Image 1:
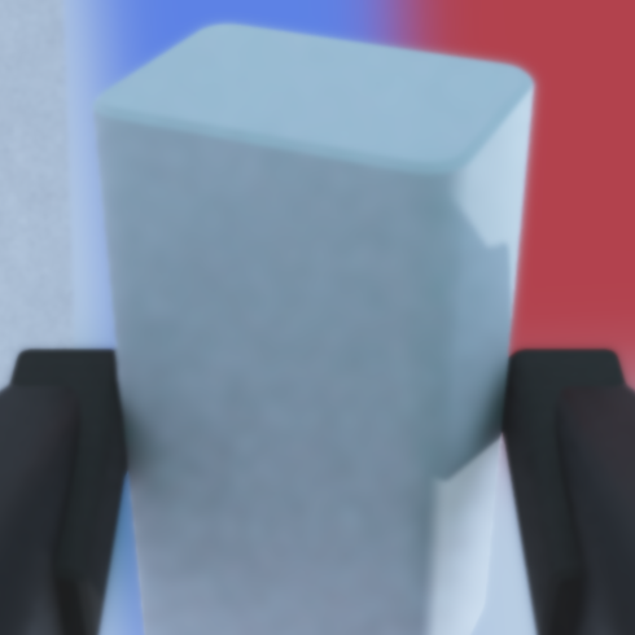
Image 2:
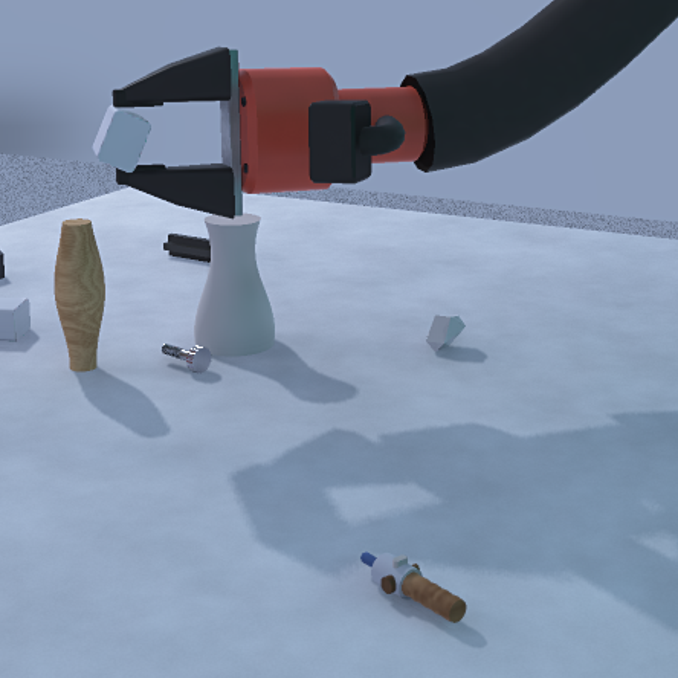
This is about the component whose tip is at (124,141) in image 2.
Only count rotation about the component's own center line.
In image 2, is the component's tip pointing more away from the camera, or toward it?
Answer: toward
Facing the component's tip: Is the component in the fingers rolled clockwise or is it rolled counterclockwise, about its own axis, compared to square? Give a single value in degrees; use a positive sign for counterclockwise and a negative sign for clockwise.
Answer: -24
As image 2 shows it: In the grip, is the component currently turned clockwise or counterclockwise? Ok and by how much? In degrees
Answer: clockwise, 24 deg
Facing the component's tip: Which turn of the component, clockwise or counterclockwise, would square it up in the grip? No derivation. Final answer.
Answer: counterclockwise
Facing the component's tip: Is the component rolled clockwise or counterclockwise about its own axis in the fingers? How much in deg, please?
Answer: clockwise, 24 deg
